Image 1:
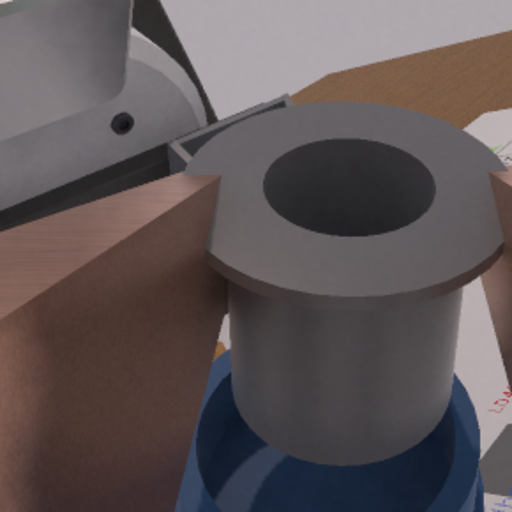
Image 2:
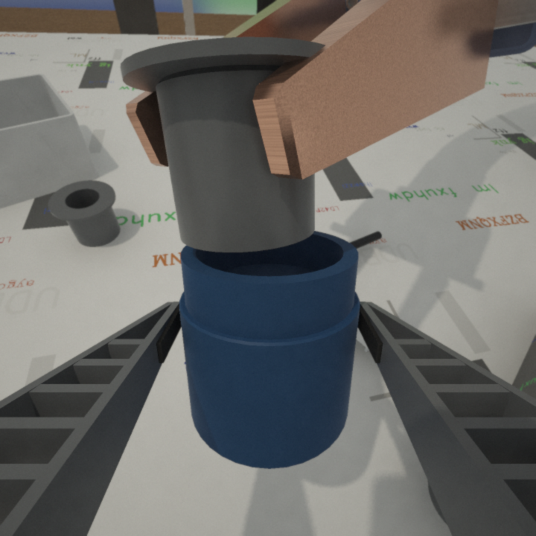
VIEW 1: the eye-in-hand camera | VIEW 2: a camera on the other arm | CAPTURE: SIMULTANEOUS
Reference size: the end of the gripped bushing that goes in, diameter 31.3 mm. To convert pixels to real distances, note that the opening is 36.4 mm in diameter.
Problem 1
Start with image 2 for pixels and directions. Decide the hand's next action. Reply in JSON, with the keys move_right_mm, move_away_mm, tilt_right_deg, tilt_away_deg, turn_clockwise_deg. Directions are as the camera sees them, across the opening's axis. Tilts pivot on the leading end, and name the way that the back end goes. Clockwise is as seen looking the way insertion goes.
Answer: {"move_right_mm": 5.1, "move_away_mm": 2.5, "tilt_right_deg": 3, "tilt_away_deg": 1, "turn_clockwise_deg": 0}
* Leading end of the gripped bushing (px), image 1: [342, 374]
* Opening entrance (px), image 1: [326, 430]
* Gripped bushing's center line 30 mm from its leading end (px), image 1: [349, 202]
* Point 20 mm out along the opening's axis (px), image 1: [325, 327]
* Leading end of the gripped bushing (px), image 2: [248, 229]
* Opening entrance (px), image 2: [269, 247]
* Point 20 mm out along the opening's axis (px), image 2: [269, 164]
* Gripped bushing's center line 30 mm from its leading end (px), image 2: [236, 86]
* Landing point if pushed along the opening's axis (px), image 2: [248, 251]
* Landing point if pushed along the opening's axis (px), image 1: [342, 399]

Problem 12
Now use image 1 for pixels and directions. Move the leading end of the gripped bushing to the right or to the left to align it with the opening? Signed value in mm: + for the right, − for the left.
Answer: -2.3

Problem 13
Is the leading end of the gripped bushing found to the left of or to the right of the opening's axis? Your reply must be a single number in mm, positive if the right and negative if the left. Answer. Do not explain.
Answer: 2.3

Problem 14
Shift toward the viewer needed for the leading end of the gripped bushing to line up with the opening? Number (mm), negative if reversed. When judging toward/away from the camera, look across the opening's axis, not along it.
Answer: 5.2

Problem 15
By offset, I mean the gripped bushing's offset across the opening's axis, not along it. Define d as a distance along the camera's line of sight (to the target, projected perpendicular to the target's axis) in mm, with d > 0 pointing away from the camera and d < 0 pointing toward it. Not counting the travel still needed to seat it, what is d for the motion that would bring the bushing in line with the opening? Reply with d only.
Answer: -5.2
